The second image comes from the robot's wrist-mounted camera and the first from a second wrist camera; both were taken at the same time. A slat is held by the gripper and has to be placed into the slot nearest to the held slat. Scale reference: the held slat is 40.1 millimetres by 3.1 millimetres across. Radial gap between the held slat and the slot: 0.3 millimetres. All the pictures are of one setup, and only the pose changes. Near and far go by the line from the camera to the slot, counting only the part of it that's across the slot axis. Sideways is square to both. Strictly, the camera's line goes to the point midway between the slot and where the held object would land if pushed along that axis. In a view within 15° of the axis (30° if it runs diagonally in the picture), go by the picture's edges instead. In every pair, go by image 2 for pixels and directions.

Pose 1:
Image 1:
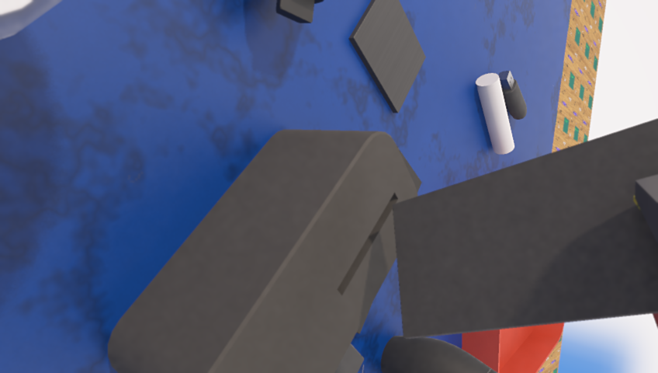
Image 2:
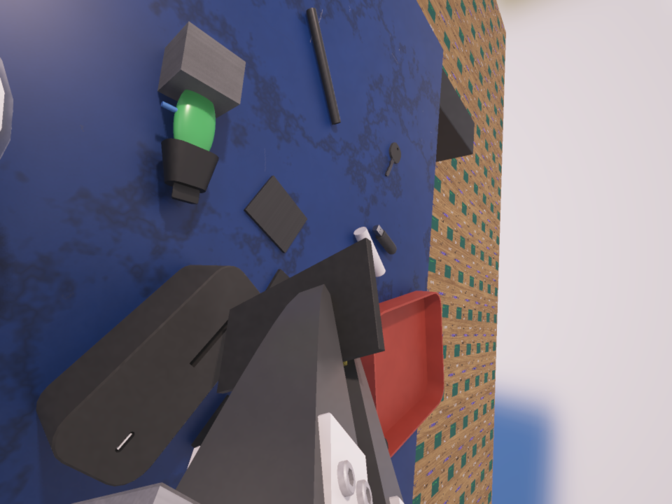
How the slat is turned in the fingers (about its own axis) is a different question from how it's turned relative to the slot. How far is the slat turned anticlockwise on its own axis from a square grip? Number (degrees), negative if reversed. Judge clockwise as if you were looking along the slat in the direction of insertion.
23.1

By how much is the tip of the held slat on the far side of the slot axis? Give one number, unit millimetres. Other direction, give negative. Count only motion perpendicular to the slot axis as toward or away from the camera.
-3

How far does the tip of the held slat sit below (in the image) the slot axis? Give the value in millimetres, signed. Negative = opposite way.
7
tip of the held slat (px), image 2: [226, 348]
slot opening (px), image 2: [220, 332]
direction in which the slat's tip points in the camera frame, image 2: [-0.74, 0.39, 0.55]
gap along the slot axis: 15 mm

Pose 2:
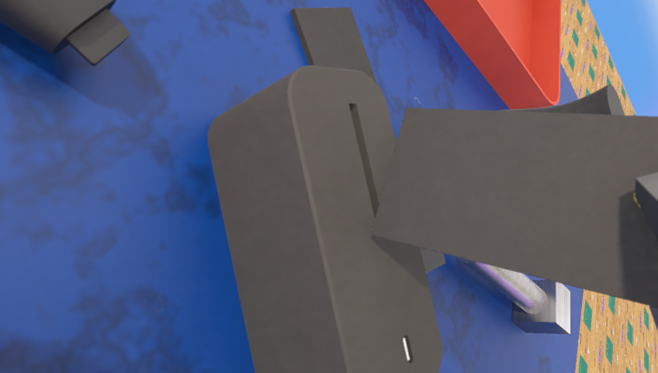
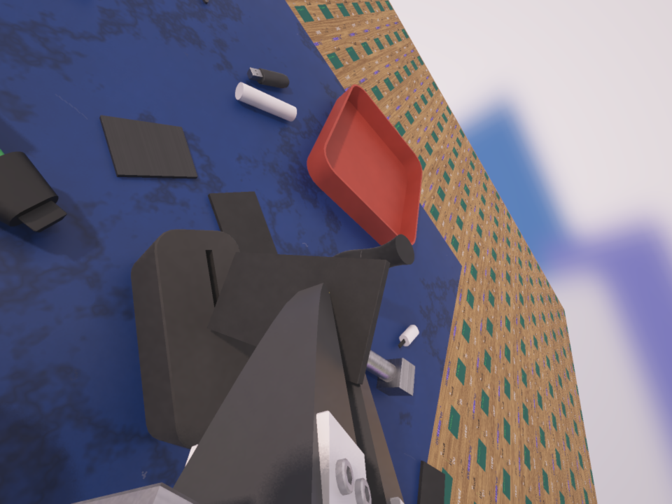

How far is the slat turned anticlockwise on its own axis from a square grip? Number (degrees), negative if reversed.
27.6

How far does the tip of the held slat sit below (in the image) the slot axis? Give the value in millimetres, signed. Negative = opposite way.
4
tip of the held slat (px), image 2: [224, 289]
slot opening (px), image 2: [214, 286]
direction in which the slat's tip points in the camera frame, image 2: [-0.77, -0.03, 0.64]
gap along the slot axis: 8 mm

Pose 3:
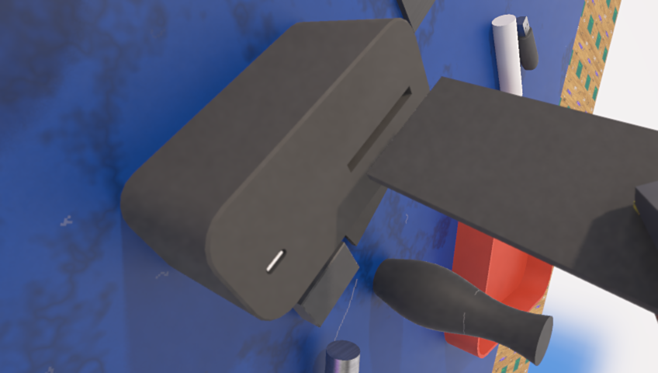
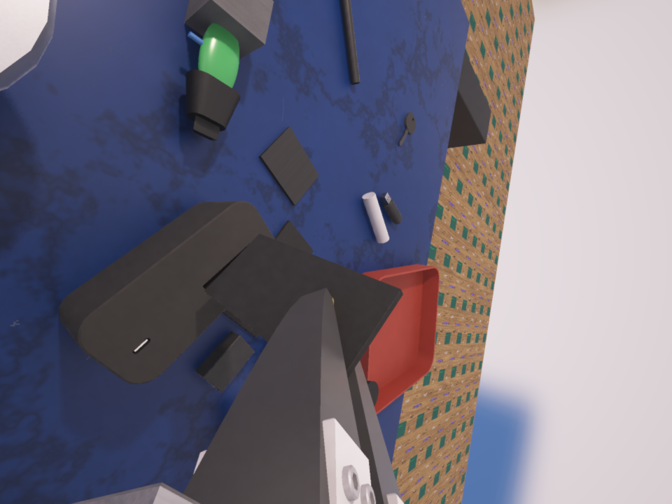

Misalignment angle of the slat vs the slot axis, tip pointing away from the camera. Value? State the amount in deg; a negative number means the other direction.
0.5

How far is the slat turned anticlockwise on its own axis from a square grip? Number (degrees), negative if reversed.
8.2

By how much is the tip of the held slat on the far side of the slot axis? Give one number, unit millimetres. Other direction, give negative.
-7

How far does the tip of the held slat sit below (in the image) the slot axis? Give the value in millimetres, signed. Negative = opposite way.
0
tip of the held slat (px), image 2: [234, 262]
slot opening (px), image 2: [232, 263]
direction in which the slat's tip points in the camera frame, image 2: [-0.71, -0.25, 0.66]
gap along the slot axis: 14 mm

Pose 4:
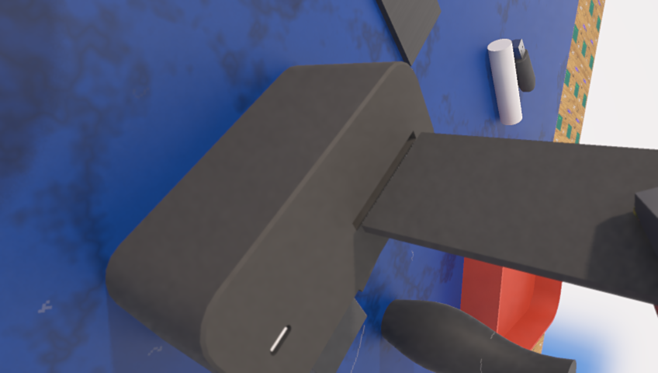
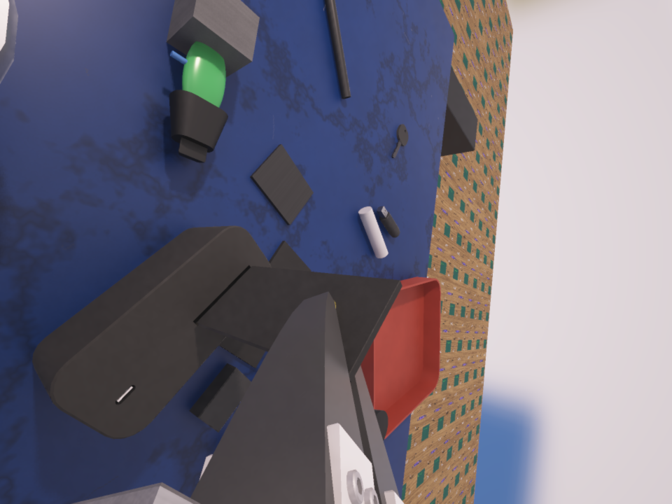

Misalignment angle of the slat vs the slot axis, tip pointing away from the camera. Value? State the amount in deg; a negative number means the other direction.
0.0

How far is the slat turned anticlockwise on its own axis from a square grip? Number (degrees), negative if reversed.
0.0

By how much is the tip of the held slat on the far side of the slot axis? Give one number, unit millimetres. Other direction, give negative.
0

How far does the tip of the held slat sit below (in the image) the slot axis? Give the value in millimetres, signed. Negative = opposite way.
0
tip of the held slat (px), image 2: [228, 294]
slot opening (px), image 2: [225, 293]
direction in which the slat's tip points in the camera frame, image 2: [-0.77, -0.03, 0.64]
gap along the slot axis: 3 mm

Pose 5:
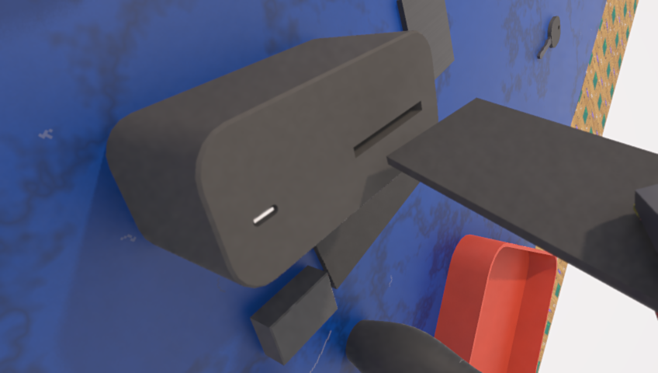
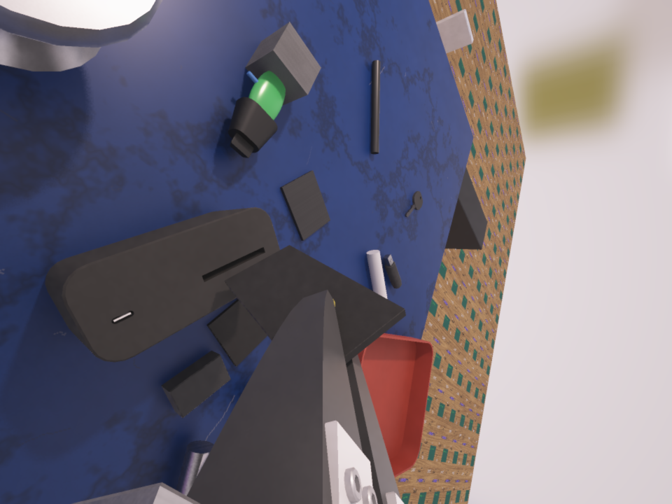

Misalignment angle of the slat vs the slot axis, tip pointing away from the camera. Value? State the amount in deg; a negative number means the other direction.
12.3

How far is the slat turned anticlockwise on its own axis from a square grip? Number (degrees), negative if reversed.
-8.8

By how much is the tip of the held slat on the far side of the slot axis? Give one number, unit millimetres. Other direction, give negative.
7

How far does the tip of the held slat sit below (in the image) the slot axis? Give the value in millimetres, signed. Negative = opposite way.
-1
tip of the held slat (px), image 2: [259, 264]
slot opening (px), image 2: [236, 263]
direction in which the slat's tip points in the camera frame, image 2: [-0.56, -0.26, 0.79]
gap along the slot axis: 12 mm

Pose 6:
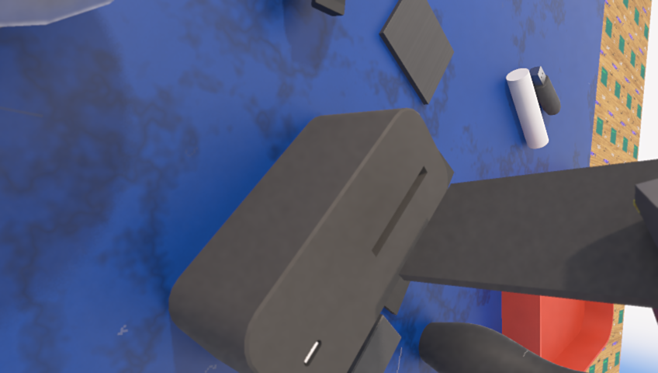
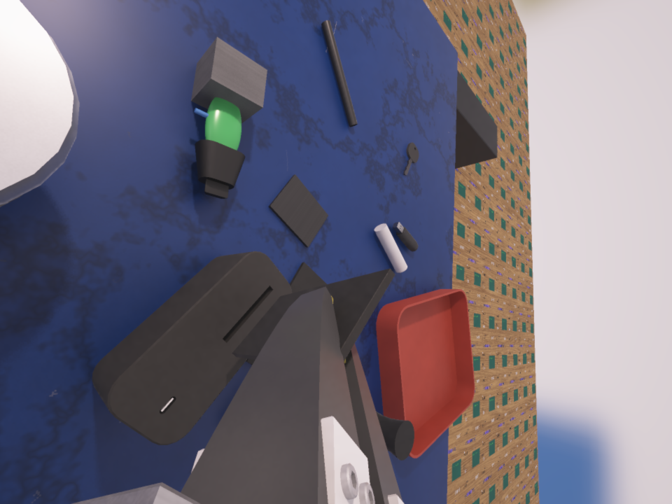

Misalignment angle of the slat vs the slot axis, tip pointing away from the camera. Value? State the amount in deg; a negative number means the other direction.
10.7

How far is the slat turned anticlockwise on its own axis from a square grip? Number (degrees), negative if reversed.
0.2

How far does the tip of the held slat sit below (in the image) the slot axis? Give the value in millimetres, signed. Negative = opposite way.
6
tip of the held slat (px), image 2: [259, 324]
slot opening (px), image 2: [249, 312]
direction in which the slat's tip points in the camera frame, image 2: [-0.58, 0.22, 0.78]
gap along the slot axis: 12 mm
